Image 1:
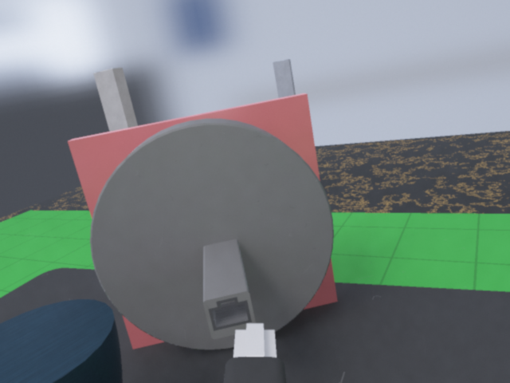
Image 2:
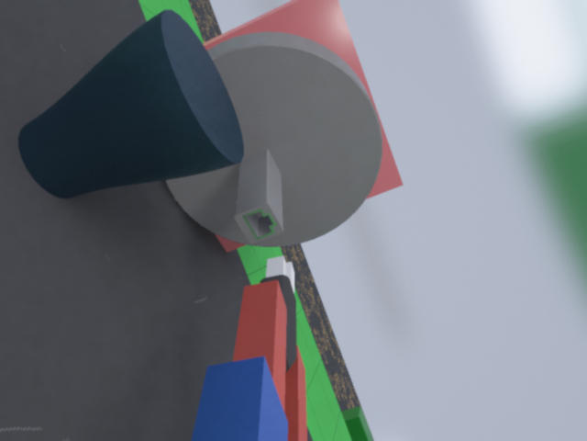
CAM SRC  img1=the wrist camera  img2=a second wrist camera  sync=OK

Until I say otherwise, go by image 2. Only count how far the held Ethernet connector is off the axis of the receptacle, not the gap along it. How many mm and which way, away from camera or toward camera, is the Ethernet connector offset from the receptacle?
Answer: 4.0 mm away from the camera.
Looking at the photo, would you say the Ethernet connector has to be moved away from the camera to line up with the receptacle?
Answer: No
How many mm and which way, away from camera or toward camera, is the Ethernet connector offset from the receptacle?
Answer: 4.0 mm away from the camera.
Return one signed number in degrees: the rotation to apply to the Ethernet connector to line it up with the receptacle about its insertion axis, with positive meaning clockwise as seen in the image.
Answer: -10
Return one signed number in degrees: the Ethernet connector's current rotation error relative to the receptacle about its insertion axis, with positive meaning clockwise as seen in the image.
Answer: 10
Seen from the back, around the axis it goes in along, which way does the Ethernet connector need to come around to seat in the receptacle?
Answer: Counterclockwise
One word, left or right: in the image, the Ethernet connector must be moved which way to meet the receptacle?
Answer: left
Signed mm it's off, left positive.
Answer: -8.4 mm
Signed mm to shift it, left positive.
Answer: 8.4 mm
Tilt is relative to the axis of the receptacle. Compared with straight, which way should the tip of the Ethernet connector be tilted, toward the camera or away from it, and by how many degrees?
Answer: Toward the camera, 6°
